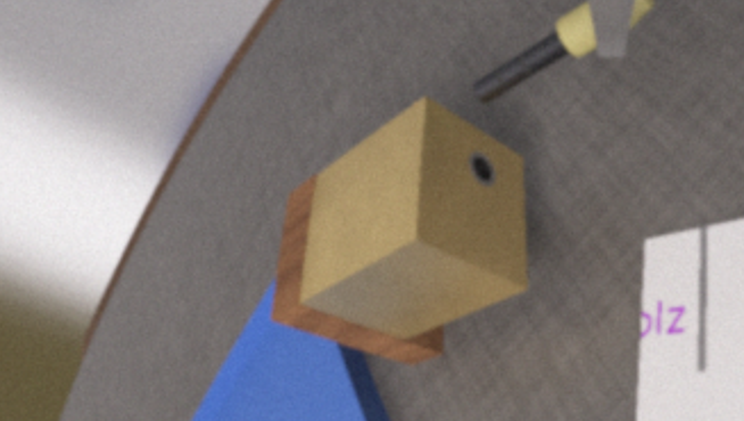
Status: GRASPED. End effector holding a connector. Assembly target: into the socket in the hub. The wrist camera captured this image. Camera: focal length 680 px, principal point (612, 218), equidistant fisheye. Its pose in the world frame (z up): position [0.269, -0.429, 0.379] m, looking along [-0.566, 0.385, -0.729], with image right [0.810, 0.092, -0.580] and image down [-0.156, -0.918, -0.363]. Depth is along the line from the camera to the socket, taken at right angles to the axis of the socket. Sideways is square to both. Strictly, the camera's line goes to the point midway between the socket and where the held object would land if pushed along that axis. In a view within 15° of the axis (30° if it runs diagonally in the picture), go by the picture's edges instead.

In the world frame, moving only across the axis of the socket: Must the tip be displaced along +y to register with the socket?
No
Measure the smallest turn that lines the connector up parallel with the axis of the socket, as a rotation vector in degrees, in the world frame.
[0, 0, 0]
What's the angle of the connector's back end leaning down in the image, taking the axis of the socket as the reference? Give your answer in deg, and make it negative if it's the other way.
0
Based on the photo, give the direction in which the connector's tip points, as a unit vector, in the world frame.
[-0.97, -0.23, 0.00]
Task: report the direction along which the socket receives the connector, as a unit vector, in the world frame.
[-0.97, -0.23, 0.00]
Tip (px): (479, 94)
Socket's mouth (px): (482, 169)
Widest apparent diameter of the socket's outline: 26 px
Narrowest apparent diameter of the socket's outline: 15 px
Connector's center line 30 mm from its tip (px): (570, 37)
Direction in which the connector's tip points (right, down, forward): [-0.81, 0.36, 0.46]
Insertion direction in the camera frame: [-0.81, 0.36, 0.46]
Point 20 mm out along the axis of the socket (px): (539, 136)
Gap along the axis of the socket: 10 mm
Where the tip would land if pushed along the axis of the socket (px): (452, 112)
